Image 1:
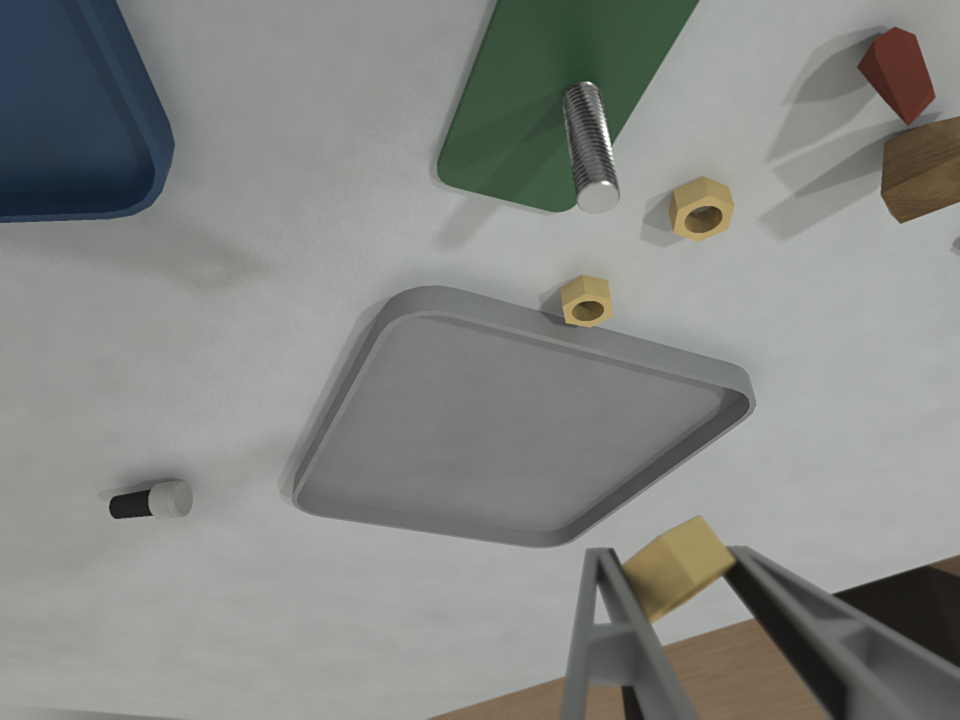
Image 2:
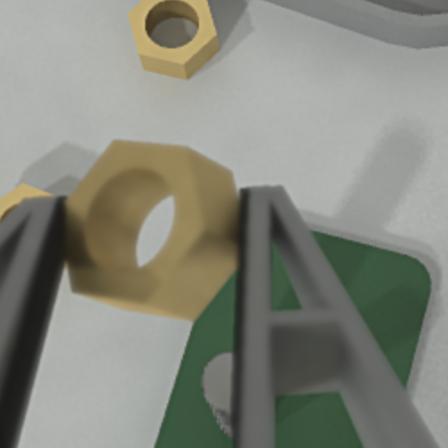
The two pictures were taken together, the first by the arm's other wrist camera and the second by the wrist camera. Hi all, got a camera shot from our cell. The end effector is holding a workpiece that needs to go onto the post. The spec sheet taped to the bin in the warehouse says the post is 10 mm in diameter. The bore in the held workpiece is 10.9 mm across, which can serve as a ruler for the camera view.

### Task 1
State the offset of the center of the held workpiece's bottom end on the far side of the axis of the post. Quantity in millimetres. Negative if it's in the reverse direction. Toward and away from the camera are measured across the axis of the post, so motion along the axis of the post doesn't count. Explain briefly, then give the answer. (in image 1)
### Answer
Leading end at (656, 548), post at (598, 199)
Gap along the axis ≈ 81.1 mm
Pushed straight on, it lands at (599, 199)
Its miss has a component of 1.0 px away from the camera
Scale that way ≈ 3.29 px/mm
Offset = 1.0 / 3.29 = 0.3 mm
Answer: +0.3
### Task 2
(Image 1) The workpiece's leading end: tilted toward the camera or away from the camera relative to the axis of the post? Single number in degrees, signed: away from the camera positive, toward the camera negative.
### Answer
-11
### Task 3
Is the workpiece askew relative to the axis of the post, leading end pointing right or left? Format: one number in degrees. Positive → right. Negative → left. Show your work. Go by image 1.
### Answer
Leading end at (656, 548)
10 mm back along its center line: (695, 603)
If it were straight, that would be at (666, 611)
The difference has a component of 30.6 px right
At about 6.66 px/mm, that's 30.6 / 6.66 = 4.6 mm
Its tail end leans asin(4.6 / 10) = 27° that way, so its leading end points left
Answer: -27
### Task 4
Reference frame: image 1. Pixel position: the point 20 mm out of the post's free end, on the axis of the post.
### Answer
(609, 265)
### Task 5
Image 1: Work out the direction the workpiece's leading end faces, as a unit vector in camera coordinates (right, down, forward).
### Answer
[-0.50, -0.73, 0.46]
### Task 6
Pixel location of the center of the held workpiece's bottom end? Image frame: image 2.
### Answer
(179, 241)
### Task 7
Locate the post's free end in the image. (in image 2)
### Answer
(231, 380)
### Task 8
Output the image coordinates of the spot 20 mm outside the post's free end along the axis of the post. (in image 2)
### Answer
(222, 356)
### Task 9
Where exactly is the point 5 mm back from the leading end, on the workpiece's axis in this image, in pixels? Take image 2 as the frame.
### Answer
(150, 228)
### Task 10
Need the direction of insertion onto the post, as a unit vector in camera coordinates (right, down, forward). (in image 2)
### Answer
[-0.08, 0.31, 0.95]
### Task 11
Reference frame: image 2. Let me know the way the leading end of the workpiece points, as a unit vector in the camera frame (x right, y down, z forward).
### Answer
[0.42, 0.28, 0.86]
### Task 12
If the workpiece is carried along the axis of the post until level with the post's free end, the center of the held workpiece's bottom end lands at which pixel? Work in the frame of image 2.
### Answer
(229, 378)
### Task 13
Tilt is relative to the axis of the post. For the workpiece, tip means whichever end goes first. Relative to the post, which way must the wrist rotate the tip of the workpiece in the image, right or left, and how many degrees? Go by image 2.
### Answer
Left, 29 degrees
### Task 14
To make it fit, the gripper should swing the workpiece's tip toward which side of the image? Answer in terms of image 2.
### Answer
Left
